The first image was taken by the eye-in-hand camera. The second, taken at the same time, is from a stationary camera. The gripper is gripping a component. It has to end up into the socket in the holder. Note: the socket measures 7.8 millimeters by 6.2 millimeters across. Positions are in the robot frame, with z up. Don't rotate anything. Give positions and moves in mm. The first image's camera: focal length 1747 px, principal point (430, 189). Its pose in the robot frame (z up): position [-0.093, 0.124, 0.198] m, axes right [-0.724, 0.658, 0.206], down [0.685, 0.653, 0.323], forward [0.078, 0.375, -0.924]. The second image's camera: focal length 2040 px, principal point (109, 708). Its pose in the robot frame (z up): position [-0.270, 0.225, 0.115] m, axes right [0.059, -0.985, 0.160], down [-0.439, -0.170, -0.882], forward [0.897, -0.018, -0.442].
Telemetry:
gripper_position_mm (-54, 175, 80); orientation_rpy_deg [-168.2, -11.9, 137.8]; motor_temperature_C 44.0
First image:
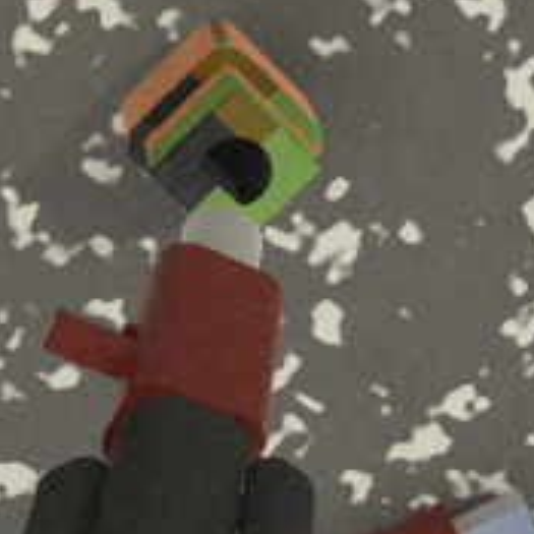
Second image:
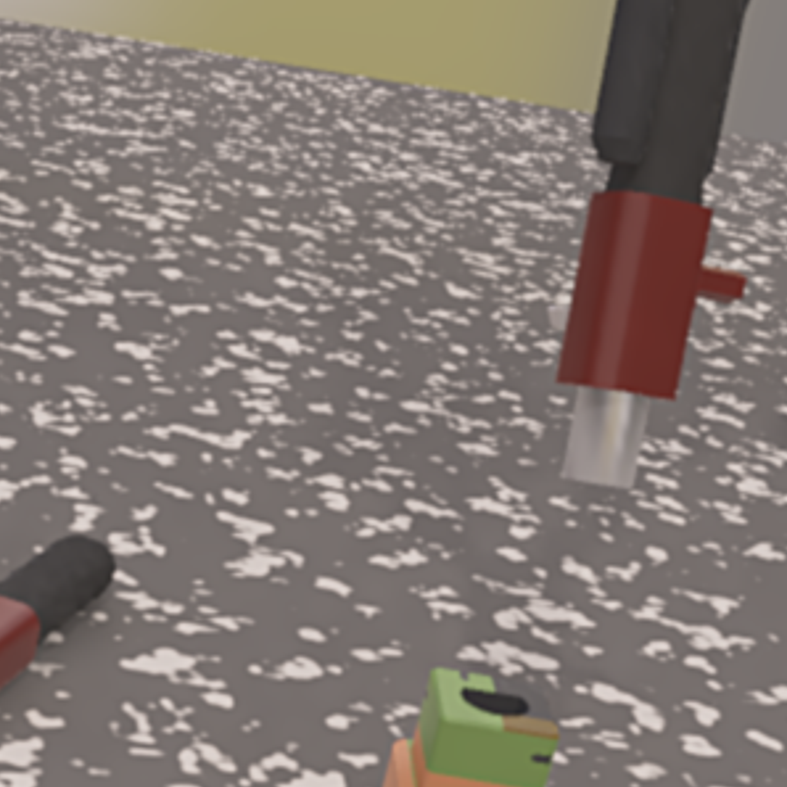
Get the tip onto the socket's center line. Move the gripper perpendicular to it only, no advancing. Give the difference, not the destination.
(-1, 5, 0)
